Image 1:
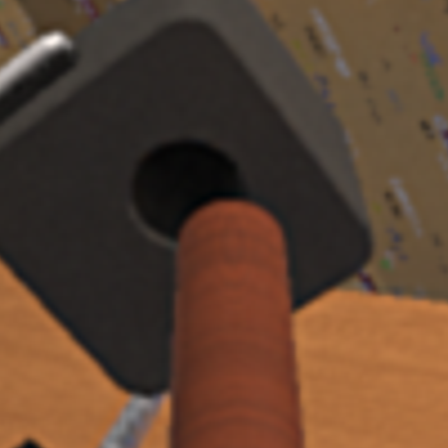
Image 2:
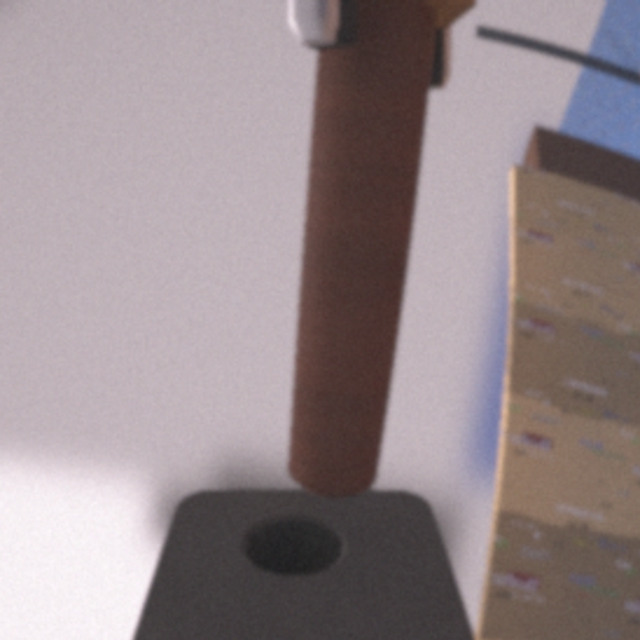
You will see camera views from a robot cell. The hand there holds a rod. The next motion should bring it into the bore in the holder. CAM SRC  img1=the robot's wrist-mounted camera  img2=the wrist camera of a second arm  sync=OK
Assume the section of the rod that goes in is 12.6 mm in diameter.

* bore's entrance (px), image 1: (186, 194)
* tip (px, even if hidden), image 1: (231, 242)
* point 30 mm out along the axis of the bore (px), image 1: (177, 308)
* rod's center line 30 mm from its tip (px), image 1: (235, 395)
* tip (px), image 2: (331, 478)
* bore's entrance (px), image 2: (294, 542)
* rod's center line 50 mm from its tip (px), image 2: (370, 102)
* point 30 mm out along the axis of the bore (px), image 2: (292, 337)
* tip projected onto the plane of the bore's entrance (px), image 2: (330, 531)
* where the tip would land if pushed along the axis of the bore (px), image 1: (230, 213)
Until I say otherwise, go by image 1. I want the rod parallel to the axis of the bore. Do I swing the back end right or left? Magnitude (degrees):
left, 1°
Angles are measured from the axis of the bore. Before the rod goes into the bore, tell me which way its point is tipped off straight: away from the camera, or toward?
Toward
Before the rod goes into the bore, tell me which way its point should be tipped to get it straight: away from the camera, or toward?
Away
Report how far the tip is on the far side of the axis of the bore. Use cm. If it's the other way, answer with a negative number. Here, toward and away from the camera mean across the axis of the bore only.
0.23
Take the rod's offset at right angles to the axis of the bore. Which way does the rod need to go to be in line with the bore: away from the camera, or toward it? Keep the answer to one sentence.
It needs to go toward the camera.
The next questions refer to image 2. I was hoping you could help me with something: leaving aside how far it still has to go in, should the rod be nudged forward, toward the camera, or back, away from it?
forward
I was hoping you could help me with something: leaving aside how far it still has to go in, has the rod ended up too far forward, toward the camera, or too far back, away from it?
back
